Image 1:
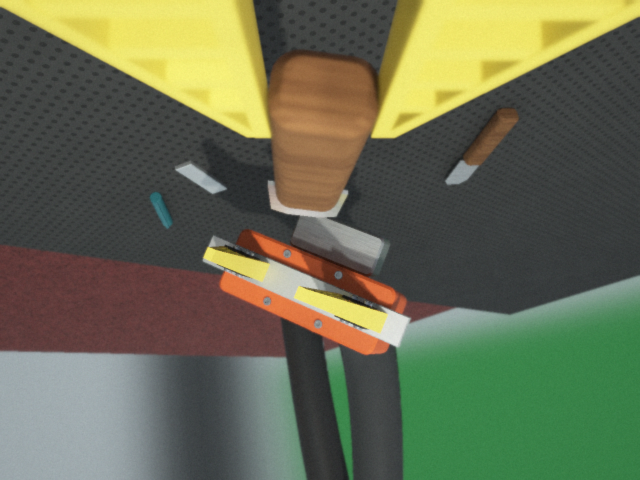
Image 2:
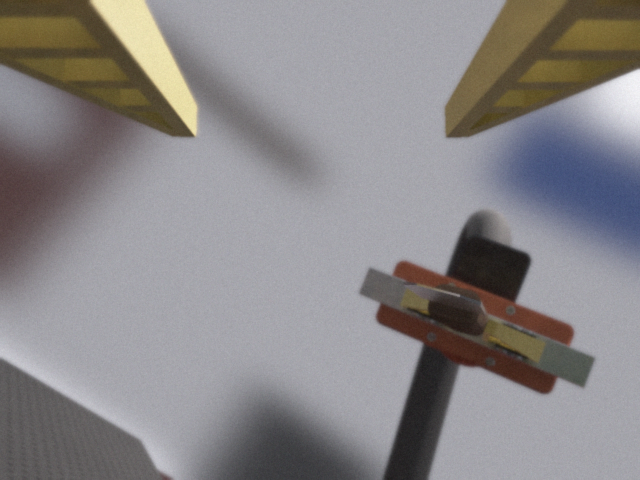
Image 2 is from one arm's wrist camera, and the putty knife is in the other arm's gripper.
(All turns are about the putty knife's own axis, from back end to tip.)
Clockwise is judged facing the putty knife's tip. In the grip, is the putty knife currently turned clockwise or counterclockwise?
counterclockwise

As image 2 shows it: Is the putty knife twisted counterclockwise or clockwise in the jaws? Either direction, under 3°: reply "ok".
counterclockwise

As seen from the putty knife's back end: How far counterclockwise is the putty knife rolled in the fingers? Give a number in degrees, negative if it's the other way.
-6.6
